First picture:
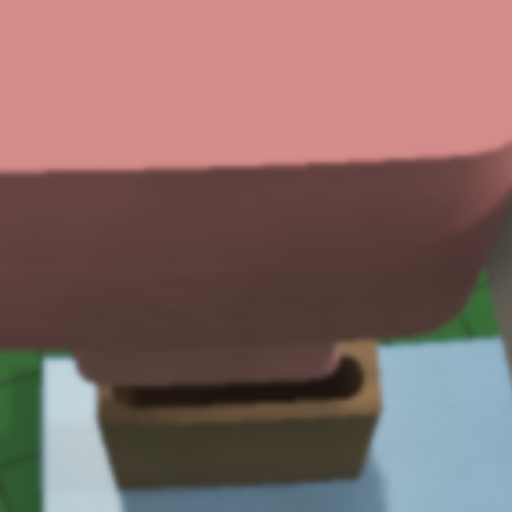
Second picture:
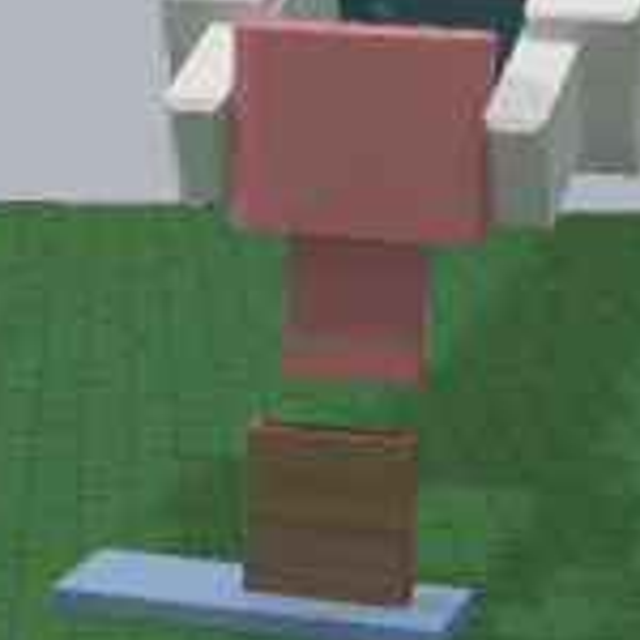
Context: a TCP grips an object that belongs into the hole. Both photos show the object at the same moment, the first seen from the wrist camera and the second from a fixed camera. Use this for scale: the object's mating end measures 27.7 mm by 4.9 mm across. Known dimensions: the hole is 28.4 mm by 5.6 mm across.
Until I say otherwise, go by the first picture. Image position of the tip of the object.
(206, 363)
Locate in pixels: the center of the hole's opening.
(238, 382)
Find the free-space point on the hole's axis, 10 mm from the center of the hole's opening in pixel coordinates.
(238, 355)
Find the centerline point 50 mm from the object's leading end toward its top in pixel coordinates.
(198, 166)
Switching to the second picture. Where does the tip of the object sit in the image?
(352, 378)
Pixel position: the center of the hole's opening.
(332, 429)
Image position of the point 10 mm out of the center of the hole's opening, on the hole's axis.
(334, 378)
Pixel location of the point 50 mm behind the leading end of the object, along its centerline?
(360, 117)
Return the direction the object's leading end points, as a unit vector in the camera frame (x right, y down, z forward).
[-0.02, 0.98, 0.18]
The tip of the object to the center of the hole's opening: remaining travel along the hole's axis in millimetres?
10.0 mm
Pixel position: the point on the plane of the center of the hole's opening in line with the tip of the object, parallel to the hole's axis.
(351, 430)
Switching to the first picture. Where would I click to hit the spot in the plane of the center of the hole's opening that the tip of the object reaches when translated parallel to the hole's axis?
(207, 390)
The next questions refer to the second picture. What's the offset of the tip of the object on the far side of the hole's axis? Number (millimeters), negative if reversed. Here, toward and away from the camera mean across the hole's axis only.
-0.1
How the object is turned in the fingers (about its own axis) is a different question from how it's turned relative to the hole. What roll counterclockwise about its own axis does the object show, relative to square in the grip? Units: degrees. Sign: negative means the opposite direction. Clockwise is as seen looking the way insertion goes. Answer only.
0
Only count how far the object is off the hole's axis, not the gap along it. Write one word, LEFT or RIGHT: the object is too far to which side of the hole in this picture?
RIGHT
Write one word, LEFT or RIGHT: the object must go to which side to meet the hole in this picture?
LEFT
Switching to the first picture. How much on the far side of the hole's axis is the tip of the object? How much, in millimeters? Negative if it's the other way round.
-0.9
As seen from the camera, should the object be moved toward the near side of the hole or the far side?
far
